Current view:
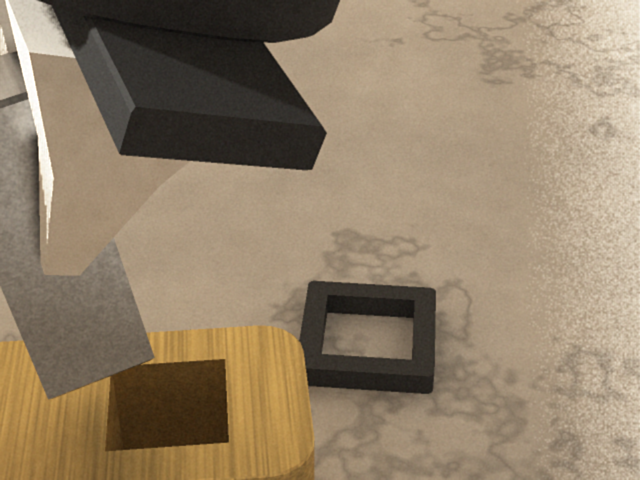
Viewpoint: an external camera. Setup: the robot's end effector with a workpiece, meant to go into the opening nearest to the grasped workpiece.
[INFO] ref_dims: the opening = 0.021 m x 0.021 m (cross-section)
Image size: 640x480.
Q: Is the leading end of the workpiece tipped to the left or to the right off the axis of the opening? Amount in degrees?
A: 9° right

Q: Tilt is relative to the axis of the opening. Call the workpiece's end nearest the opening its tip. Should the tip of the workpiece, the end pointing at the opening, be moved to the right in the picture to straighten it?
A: No

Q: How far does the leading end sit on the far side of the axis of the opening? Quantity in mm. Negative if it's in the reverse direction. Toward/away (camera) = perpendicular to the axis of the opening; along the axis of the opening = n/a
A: +3

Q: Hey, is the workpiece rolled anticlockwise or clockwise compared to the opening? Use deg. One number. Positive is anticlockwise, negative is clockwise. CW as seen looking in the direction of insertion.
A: +17

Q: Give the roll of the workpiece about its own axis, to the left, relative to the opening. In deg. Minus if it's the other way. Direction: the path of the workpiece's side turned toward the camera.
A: -17

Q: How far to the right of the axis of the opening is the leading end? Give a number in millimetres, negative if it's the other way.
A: -12

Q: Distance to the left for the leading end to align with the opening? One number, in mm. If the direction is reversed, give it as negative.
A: -12

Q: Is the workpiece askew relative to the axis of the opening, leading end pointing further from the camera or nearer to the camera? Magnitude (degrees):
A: 5° nearer

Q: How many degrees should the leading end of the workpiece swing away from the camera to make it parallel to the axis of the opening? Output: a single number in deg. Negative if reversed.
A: +5

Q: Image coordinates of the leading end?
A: x=91, y=352

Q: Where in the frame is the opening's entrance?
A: x=167, y=403

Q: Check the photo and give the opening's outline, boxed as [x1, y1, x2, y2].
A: [104, 358, 229, 451]

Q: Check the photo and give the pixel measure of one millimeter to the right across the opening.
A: 5.7

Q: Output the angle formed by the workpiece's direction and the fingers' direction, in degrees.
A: 30

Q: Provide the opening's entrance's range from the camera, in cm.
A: 20.4 cm

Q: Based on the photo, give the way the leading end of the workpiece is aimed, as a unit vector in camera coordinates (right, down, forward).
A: [0.18, 0.82, 0.55]

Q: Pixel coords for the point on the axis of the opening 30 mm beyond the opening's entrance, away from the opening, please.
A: x=153, y=271

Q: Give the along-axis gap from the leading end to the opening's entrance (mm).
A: 12

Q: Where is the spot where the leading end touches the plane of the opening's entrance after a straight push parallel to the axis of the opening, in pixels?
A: x=100, y=401

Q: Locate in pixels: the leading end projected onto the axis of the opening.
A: x=162, y=353
